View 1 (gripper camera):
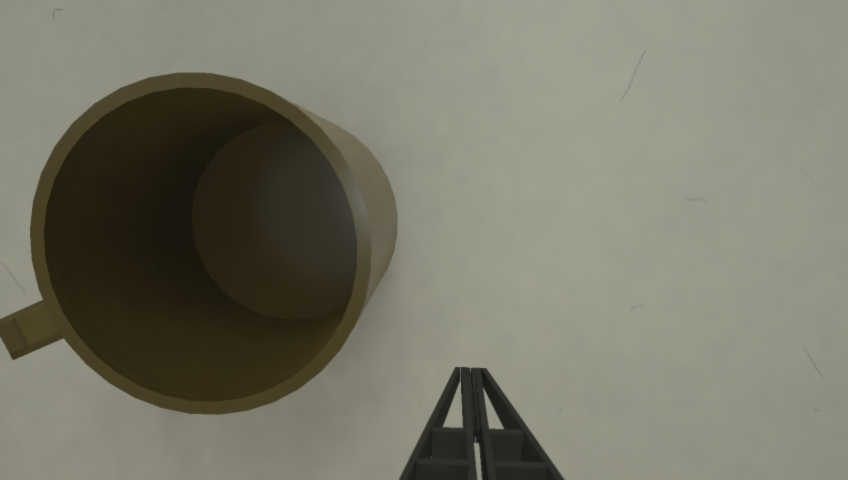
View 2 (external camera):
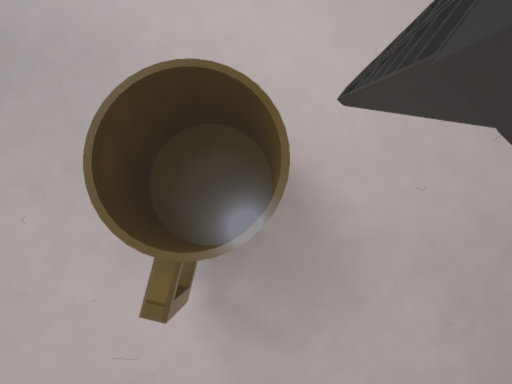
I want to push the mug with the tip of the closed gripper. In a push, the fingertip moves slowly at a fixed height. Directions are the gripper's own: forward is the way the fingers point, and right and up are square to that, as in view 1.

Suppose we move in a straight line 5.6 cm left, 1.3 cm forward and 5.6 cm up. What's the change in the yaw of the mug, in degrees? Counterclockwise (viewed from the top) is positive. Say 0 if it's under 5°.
36
